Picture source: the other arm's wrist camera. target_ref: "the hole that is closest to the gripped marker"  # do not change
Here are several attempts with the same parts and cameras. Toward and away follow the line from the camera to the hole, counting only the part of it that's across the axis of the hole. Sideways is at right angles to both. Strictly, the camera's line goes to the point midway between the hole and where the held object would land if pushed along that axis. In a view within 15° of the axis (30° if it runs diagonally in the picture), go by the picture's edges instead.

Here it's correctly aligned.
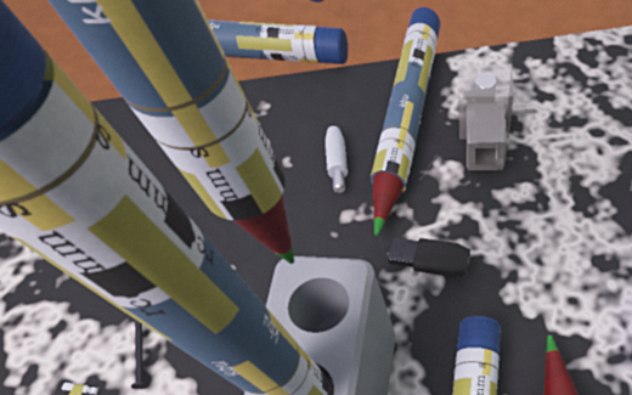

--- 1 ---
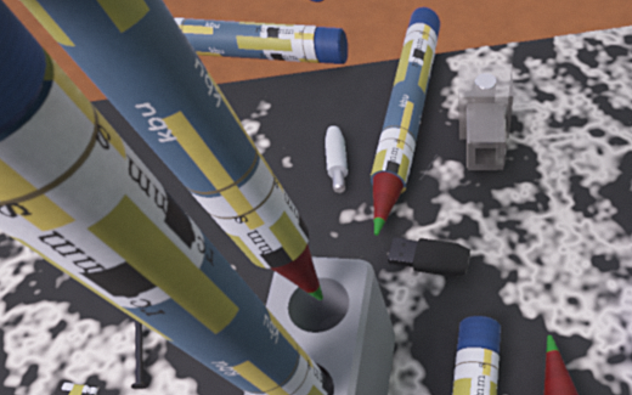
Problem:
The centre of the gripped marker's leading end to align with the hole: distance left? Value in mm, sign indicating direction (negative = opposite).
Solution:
1.7

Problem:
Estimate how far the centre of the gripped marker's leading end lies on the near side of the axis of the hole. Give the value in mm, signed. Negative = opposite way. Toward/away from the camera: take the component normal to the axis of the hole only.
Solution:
-1.5

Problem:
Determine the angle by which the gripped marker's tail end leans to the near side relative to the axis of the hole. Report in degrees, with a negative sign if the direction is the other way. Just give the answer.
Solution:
-7

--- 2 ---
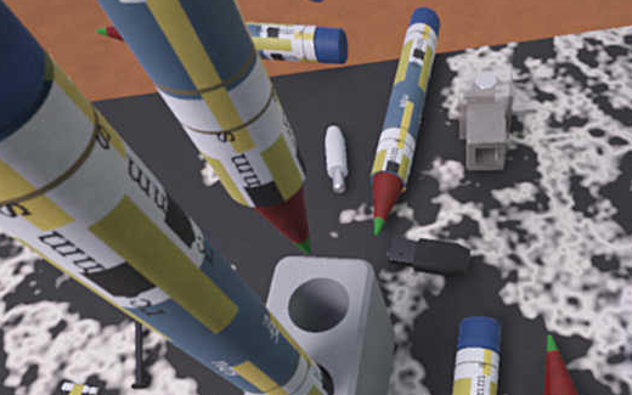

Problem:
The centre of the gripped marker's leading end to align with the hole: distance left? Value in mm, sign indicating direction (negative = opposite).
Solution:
5.1

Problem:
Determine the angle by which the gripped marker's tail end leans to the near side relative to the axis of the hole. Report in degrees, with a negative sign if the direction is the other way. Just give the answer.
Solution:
0

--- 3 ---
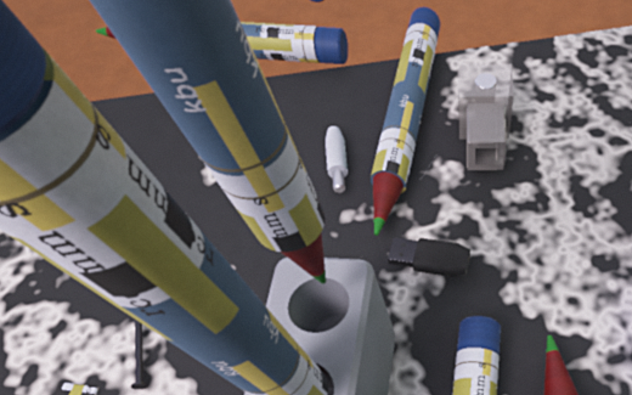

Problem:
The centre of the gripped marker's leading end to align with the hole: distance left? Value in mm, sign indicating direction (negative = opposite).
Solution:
4.8

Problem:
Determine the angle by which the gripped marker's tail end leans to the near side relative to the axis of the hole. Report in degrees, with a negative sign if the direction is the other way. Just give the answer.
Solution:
0

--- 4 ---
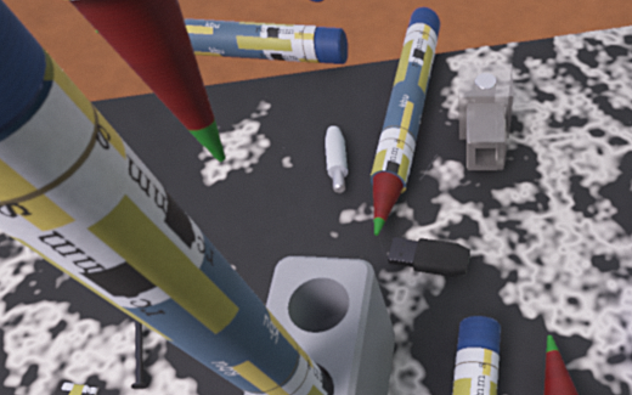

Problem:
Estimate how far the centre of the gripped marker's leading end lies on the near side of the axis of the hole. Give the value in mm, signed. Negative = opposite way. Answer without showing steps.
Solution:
1.7

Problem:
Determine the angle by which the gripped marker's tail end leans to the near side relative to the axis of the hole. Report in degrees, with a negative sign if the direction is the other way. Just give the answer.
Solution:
-14

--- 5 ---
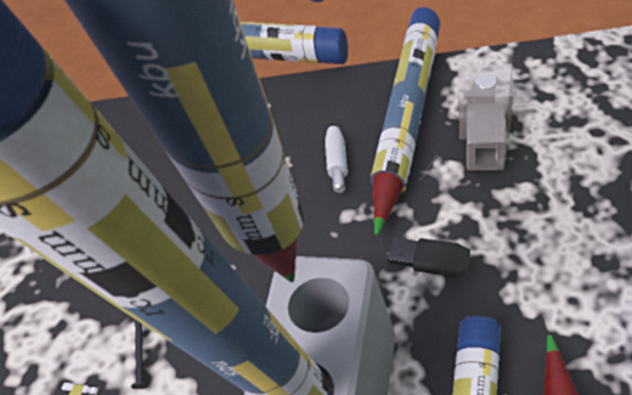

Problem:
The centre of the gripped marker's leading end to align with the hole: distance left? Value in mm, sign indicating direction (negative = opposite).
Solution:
-2.6

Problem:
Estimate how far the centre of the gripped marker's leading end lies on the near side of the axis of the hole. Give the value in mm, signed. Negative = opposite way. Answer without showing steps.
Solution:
4.2

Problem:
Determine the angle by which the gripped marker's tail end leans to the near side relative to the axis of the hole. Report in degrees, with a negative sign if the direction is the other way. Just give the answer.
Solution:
8

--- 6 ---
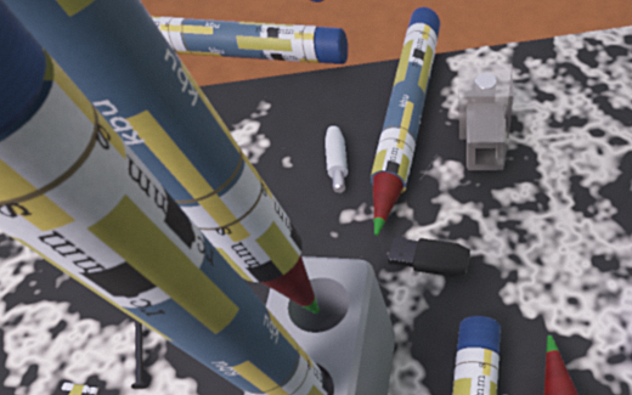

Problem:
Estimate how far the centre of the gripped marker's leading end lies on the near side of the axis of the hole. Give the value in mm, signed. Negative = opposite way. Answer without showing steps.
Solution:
7.1

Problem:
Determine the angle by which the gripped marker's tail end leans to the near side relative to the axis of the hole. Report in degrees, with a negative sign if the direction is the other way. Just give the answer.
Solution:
-6

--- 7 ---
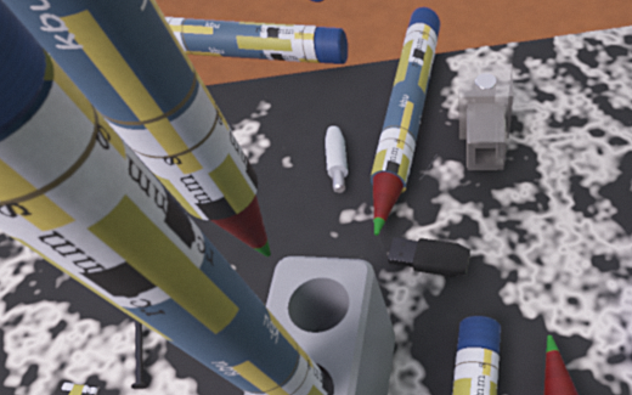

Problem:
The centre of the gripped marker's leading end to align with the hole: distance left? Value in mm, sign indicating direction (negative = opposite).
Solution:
-4.2

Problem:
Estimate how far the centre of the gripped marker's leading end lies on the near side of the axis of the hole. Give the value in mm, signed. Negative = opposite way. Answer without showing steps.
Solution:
-8.4

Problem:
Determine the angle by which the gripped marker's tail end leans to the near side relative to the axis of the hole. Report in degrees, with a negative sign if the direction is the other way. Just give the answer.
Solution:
3
